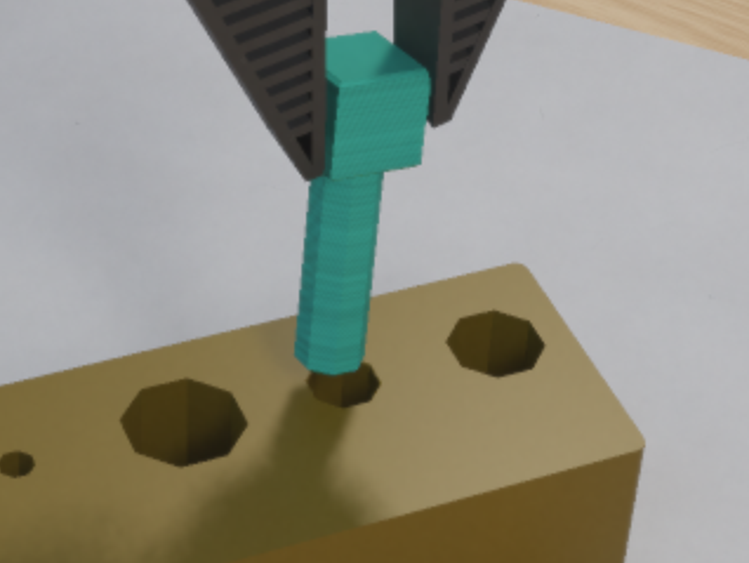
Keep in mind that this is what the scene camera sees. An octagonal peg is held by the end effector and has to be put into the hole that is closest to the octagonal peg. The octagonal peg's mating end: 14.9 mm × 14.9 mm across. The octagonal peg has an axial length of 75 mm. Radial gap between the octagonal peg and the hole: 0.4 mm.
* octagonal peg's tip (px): (328, 360)
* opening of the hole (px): (343, 381)
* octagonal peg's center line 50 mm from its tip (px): (348, 161)
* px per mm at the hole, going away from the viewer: 3.0
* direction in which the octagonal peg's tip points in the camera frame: [-0.13, 0.85, 0.50]
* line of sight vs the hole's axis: 47°
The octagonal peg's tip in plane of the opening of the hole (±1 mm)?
no
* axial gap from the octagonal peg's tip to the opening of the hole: 0.0080 m
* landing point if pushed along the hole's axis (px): (327, 385)
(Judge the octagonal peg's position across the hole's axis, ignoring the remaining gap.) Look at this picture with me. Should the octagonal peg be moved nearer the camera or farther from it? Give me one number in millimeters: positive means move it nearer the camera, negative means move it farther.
-1.6 mm
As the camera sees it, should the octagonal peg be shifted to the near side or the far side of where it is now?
the far side
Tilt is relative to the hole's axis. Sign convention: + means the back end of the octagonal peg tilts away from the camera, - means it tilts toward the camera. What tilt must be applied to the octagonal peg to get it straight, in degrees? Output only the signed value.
-13
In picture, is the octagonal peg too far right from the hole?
No
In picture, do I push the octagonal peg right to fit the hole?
Yes
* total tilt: 13°
